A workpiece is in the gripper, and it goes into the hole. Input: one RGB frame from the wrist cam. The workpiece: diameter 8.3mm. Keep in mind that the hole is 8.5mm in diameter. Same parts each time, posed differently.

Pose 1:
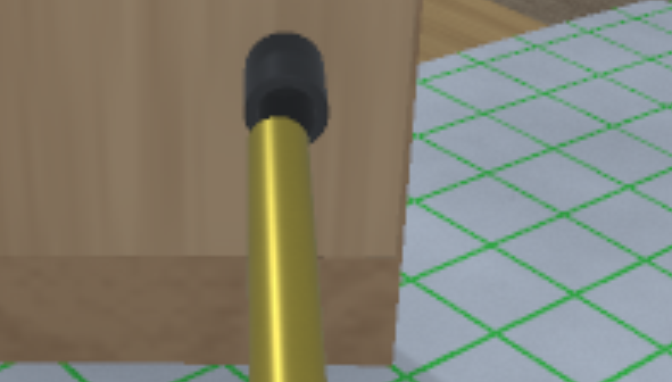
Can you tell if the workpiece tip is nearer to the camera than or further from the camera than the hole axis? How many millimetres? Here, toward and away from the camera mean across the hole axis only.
0 mm
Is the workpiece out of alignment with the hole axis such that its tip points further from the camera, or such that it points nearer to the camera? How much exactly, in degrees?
Nearer, 6°
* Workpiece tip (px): (277, 143)
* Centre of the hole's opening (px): (286, 114)
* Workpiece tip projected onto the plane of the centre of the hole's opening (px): (276, 113)
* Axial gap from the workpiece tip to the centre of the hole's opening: 10 mm

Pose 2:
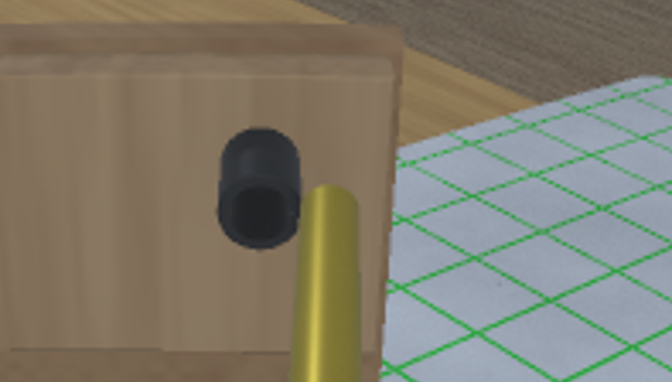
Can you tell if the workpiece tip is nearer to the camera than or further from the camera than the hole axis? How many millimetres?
0 mm
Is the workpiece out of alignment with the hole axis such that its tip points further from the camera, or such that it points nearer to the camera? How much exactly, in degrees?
Nearer, 2°
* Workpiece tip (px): (329, 211)
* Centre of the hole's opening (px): (260, 213)
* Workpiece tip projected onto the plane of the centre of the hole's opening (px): (329, 209)
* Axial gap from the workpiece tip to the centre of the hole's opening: 0 mm
